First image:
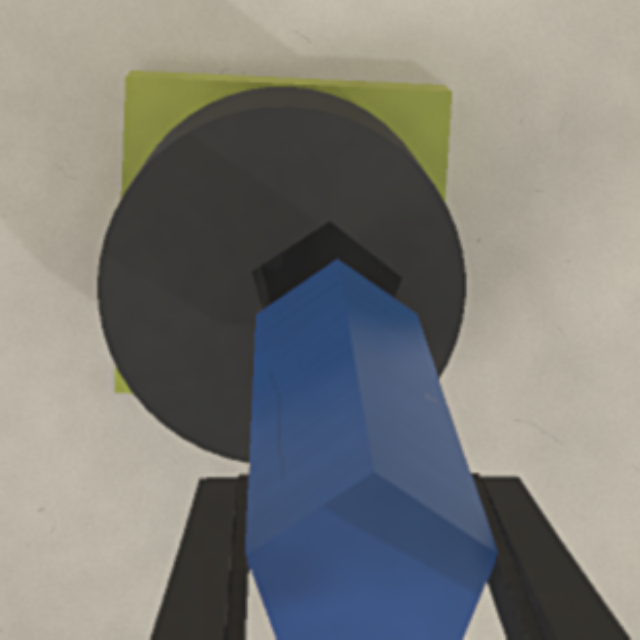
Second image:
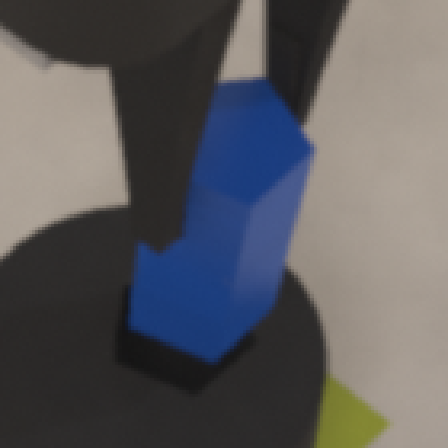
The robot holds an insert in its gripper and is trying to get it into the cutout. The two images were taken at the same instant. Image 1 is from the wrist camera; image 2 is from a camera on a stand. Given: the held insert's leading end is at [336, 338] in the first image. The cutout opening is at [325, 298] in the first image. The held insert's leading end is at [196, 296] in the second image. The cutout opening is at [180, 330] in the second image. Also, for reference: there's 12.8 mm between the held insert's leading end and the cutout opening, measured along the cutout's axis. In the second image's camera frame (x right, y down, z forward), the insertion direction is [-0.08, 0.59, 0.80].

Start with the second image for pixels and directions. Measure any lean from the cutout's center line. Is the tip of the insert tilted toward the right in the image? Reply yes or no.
no
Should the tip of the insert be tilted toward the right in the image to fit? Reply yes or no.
yes
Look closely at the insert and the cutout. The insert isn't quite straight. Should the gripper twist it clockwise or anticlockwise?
clockwise
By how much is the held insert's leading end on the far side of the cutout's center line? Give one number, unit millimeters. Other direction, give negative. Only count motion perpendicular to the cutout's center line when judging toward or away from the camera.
-0.3
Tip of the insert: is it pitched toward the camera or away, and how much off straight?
Away, 3°
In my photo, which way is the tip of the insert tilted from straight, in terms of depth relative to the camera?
Away from the camera
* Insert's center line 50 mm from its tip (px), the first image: [367, 560]
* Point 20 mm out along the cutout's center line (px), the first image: [332, 346]
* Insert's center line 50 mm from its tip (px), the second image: [229, 150]
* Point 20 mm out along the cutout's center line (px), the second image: [186, 272]
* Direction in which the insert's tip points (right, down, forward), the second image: [-0.14, 0.55, 0.82]
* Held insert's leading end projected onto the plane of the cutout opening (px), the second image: [192, 333]
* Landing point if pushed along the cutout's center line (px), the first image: [331, 308]
